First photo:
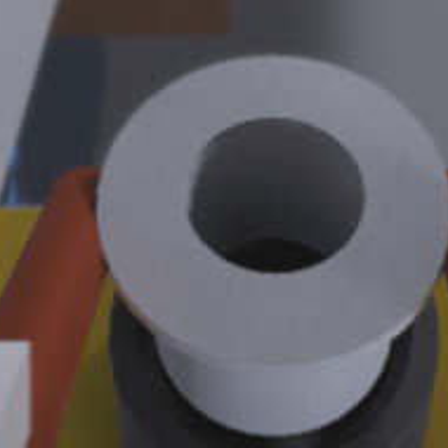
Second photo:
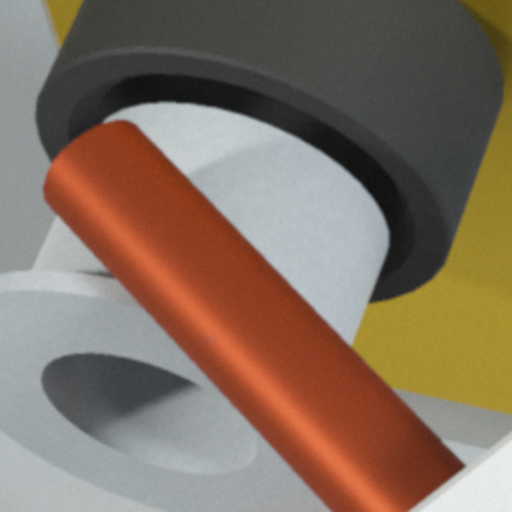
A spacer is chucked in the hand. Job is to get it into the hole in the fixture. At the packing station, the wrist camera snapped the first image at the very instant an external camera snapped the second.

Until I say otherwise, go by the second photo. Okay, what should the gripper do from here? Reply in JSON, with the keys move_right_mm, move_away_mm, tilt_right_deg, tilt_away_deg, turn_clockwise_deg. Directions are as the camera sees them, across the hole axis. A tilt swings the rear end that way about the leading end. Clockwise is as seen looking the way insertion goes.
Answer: {"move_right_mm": -0.3, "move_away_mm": -0.1, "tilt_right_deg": 0, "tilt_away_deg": 0, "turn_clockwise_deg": 0}
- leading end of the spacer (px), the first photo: [272, 311]
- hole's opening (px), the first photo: [274, 315]
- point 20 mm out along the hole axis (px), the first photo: [275, 216]
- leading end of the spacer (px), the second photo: [239, 198]
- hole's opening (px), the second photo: [241, 186]
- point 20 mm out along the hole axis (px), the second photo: [166, 366]
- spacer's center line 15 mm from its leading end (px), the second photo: [183, 333]
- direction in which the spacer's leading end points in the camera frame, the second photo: [0.27, -0.80, 0.54]
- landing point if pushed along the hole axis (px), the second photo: [243, 187]
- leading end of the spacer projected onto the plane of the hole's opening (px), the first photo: [272, 317]

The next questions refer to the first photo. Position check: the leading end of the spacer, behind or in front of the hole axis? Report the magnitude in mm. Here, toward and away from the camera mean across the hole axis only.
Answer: 0 mm

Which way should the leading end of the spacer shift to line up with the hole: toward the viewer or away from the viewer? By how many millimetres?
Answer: 0 mm
